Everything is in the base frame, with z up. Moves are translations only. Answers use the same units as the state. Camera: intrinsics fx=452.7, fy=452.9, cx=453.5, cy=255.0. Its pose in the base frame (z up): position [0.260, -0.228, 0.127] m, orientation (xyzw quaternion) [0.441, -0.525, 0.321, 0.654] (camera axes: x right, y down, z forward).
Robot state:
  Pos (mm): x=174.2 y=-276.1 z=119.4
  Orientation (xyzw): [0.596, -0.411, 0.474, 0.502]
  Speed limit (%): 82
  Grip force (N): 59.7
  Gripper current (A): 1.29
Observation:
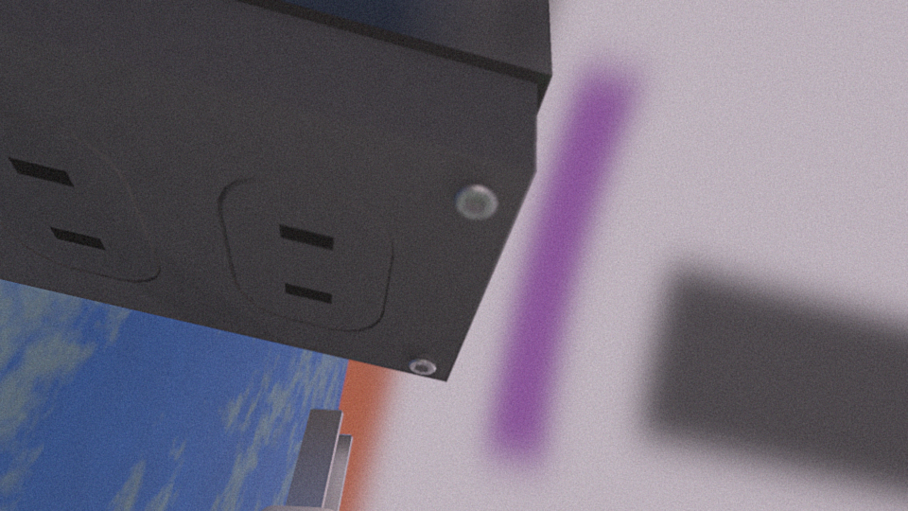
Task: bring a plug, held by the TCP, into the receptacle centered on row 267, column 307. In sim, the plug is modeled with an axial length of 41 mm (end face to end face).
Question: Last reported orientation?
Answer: [0.596, -0.411, 0.474, 0.502]
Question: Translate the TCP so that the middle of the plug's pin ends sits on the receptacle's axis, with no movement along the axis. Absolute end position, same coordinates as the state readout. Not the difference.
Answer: x=214.2 y=-260.0 z=113.3
